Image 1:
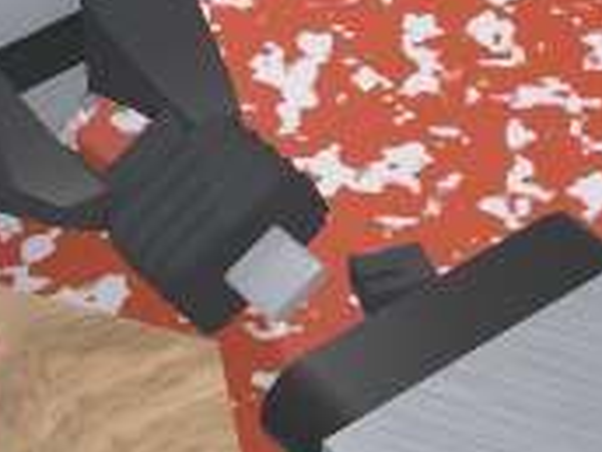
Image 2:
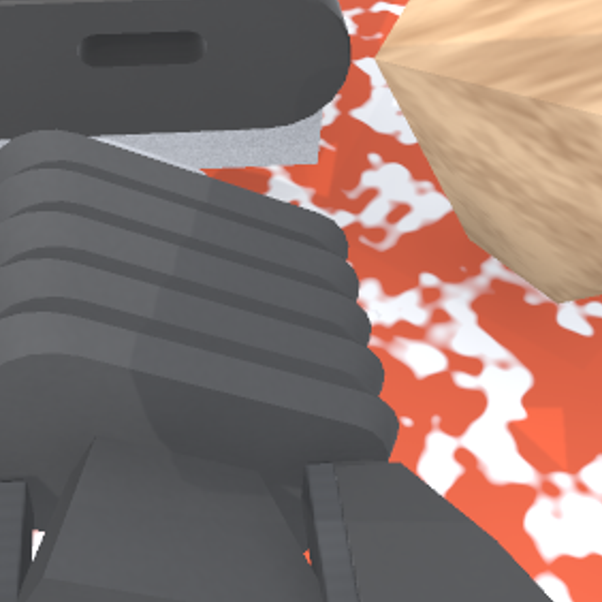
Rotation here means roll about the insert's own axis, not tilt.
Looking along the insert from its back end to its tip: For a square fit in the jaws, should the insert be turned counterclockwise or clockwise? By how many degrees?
26.0 deg counterclockwise
